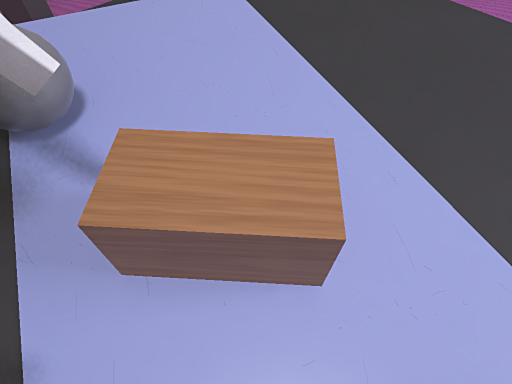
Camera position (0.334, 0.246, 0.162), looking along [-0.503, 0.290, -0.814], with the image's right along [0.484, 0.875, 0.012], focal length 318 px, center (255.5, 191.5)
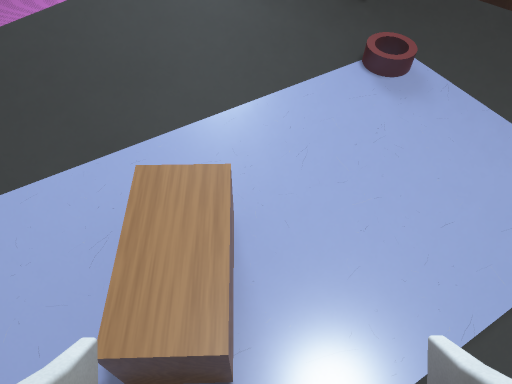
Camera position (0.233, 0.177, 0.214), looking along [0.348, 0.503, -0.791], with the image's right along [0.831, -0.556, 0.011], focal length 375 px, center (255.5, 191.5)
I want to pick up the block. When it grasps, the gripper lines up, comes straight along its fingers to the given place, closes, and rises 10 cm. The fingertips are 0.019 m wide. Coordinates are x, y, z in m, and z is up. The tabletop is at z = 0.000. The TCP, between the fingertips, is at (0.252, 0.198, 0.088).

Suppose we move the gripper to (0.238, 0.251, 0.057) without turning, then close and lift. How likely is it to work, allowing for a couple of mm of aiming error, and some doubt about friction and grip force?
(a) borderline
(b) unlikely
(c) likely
a
